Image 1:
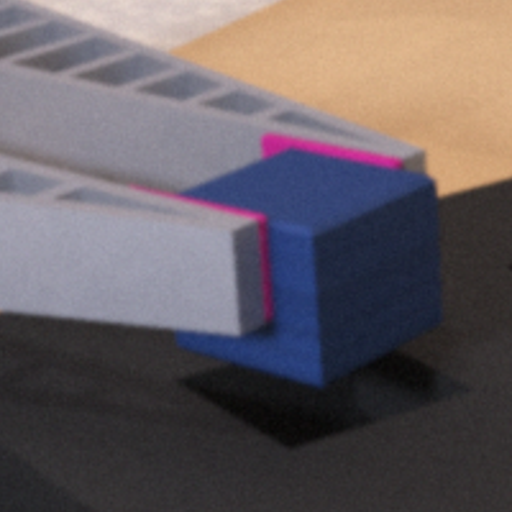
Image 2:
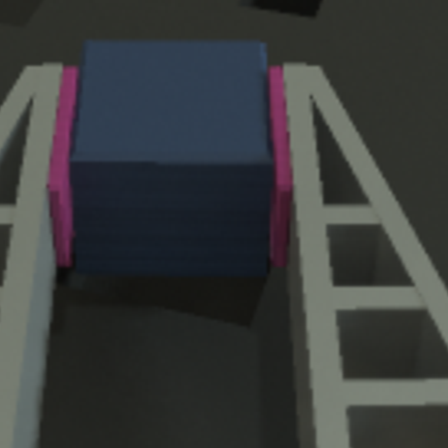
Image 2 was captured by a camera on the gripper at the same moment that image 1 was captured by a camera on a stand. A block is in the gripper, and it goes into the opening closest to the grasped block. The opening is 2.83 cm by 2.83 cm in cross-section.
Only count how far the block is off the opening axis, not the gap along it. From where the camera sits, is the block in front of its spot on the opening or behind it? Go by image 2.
in front

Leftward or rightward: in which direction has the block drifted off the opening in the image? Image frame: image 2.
Leftward

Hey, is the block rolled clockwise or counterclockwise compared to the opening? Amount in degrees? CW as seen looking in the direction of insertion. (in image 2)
17° counterclockwise

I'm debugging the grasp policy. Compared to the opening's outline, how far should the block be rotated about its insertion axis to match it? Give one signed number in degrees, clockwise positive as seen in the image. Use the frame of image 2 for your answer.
17°

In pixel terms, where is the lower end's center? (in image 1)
x=310, y=338

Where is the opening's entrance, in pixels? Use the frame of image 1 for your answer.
x=323, y=384

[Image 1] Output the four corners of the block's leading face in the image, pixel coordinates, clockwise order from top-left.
x=185, y=349, x=301, y=294, x=434, y=327, x=321, y=388

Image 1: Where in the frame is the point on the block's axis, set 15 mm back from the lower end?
x=303, y=229

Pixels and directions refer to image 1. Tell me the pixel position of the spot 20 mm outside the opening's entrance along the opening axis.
x=314, y=238

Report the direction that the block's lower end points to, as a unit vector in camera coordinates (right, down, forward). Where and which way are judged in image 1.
[0.04, 0.92, 0.39]

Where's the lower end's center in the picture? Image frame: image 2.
x=172, y=215

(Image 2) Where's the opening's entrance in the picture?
x=178, y=233

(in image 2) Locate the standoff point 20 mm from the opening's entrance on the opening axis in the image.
x=177, y=123

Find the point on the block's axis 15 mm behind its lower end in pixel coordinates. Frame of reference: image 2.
x=172, y=130

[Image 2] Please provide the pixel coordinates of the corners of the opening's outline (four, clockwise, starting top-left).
x=116, y=151, x=299, y=187, x=249, y=327, x=48, y=281

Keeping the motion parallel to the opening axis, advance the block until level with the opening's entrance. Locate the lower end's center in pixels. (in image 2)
x=173, y=244

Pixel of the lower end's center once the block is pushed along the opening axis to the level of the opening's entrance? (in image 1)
x=313, y=379
